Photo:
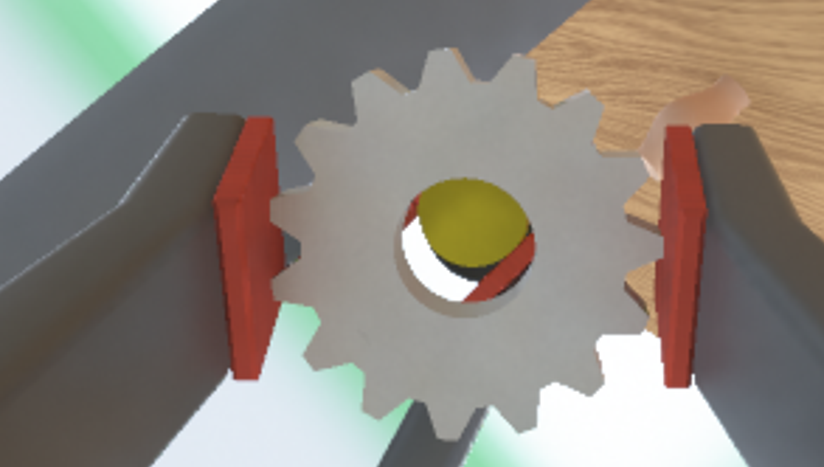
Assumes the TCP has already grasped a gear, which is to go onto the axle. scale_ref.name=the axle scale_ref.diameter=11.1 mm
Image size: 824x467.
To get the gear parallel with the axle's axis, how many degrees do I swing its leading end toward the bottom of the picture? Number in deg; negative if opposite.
8
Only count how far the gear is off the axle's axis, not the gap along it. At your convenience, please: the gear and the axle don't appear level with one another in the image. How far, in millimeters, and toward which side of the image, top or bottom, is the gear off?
Toward the bottom, 2 mm
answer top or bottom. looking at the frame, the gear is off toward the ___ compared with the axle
bottom
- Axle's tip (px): (473, 211)
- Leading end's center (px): (469, 236)
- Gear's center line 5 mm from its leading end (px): (466, 244)
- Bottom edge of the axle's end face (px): (473, 266)
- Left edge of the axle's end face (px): (418, 211)
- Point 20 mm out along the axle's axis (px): (463, 207)
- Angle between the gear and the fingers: 22 degrees
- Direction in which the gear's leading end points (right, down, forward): [0.01, -0.16, 0.99]
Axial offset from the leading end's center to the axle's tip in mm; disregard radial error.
Hard to tell from nearly end-on: about 6 to 21 mm. A look from the side would settle it.
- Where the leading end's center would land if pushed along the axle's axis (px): (474, 236)
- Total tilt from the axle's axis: 8 degrees
